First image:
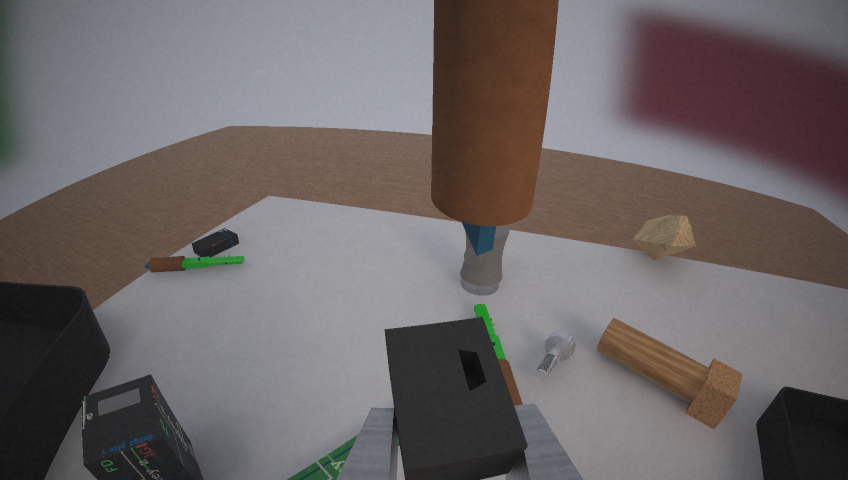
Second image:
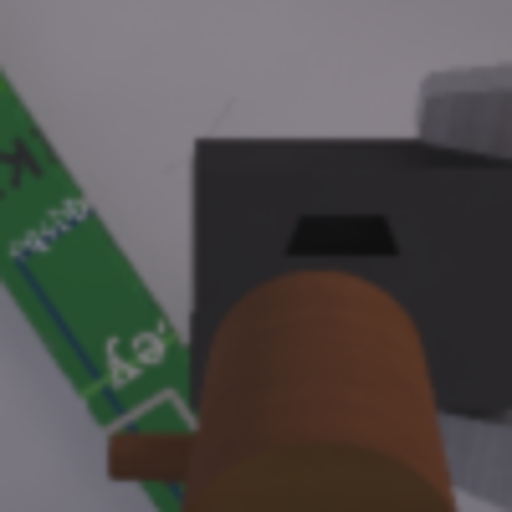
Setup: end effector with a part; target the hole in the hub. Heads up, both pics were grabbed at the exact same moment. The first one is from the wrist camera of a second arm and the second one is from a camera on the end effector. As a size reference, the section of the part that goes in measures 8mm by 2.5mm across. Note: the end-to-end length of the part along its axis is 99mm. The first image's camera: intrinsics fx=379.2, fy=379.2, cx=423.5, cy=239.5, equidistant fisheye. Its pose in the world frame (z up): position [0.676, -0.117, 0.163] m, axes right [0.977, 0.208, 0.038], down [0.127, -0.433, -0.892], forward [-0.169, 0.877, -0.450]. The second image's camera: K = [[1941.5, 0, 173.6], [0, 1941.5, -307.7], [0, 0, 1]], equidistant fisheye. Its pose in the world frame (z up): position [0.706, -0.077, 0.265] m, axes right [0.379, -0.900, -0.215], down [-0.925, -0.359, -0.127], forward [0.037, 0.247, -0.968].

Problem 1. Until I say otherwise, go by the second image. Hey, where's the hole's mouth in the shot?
(342, 235)
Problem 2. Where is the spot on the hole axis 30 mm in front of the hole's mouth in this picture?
(371, 332)
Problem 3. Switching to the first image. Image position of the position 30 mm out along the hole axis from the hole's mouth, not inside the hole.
(496, 240)
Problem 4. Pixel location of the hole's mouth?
(472, 368)
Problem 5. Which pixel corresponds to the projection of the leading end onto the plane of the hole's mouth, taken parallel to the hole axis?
(461, 354)
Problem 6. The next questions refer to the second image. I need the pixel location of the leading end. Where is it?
(316, 343)
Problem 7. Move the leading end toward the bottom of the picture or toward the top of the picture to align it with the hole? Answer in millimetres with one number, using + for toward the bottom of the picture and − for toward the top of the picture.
-1
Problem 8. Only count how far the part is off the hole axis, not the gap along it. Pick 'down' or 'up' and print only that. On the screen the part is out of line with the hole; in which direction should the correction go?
up
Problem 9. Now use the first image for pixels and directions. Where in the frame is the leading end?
(477, 238)
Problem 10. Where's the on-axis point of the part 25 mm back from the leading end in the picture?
(493, 50)
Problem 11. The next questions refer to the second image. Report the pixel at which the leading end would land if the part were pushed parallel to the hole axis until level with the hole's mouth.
(298, 252)
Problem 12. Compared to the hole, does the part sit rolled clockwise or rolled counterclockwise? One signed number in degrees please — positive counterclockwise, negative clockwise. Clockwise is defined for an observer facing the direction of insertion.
0.0
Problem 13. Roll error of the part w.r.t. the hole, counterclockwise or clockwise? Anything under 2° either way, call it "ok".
ok
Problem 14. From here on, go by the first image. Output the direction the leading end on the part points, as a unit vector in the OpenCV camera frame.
[-0.01, 0.81, 0.58]
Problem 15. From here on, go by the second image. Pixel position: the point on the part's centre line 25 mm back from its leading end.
(318, 464)
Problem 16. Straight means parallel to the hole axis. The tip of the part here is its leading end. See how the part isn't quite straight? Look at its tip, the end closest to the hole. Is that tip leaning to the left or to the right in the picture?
Right
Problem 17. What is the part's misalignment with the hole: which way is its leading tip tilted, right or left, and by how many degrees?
Right, 2.6 degrees
